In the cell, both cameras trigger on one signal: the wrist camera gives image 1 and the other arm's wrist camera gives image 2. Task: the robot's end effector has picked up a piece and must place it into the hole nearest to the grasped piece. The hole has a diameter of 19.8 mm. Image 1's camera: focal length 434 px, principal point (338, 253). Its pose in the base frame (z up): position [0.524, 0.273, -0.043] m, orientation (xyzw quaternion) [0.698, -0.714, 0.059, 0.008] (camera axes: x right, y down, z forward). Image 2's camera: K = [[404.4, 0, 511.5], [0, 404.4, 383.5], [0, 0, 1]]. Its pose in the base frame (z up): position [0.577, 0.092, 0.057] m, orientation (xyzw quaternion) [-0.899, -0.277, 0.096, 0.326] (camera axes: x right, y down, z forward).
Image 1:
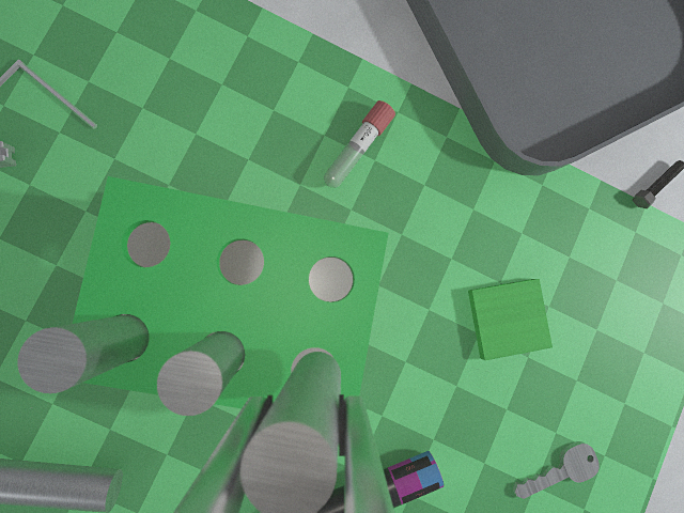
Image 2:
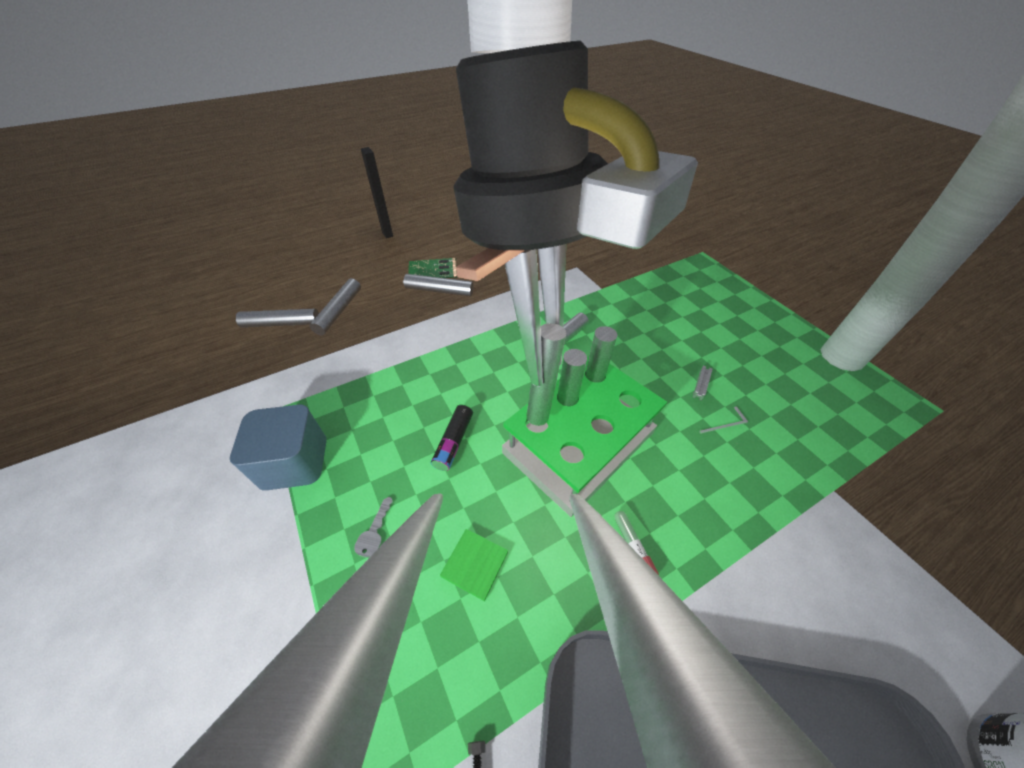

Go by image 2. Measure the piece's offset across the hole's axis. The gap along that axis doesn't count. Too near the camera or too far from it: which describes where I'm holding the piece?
Too near the camera.
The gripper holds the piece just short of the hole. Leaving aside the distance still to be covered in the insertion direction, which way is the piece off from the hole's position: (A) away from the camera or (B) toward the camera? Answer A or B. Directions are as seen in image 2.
B
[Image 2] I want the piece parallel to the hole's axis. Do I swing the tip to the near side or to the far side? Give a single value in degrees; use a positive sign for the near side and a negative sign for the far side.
-5.5
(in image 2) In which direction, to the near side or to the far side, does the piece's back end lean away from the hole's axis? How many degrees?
Far side, 5.5°
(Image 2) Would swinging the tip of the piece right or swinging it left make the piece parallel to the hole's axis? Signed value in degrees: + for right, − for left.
2.8
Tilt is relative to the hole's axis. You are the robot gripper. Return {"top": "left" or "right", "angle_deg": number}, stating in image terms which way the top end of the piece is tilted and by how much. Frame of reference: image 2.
{"top": "right", "angle_deg": 2.8}
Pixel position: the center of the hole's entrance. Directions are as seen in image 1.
(314, 371)
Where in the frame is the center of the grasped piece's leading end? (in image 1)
(317, 375)
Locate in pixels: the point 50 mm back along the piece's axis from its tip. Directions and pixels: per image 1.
(306, 411)
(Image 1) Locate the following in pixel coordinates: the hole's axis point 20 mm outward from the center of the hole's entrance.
(316, 381)
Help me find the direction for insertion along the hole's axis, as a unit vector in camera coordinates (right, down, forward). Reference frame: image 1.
[-0.09, 0.07, 0.99]
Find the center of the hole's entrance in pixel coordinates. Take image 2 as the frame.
(537, 422)
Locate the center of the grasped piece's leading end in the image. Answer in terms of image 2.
(537, 416)
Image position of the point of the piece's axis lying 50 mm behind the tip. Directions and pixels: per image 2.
(545, 373)
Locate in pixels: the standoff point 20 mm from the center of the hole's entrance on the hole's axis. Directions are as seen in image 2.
(538, 408)
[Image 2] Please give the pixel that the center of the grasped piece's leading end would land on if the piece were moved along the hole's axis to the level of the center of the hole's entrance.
(536, 423)
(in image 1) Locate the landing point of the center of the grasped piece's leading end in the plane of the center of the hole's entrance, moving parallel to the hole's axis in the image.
(316, 370)
